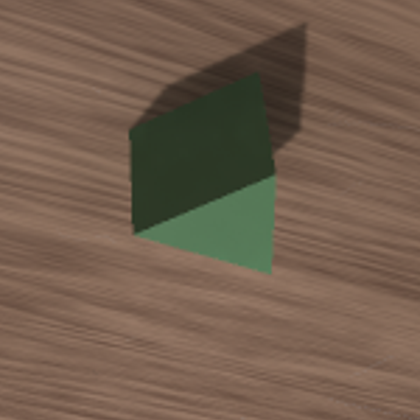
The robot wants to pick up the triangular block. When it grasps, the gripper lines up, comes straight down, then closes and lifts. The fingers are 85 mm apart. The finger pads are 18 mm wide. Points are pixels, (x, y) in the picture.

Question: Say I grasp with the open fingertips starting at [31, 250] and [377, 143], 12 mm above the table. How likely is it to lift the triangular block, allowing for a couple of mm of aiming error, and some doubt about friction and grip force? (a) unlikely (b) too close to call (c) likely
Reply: b
